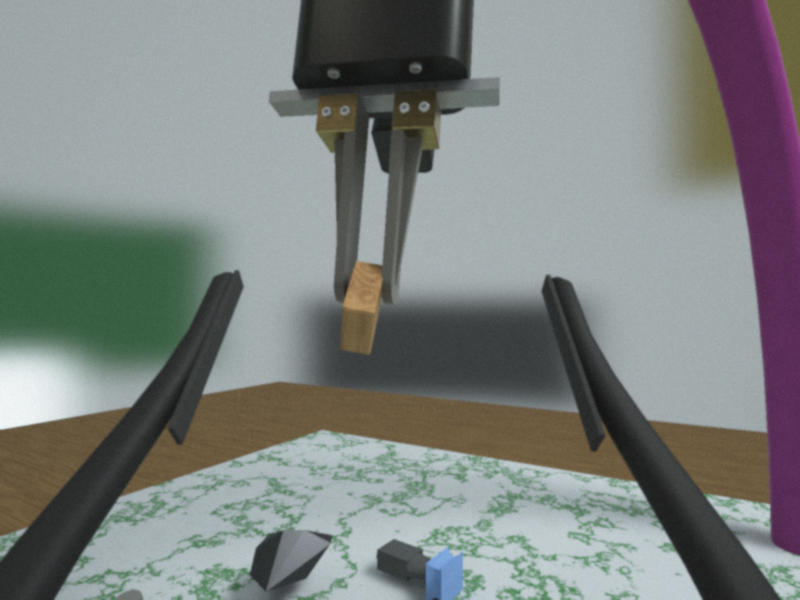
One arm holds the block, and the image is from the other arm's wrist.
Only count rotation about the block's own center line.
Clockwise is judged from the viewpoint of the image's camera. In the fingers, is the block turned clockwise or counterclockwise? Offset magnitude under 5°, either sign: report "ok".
Clockwise
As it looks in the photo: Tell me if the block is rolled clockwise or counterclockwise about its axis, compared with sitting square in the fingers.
Clockwise
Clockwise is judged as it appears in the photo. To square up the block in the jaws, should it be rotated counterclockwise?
Yes
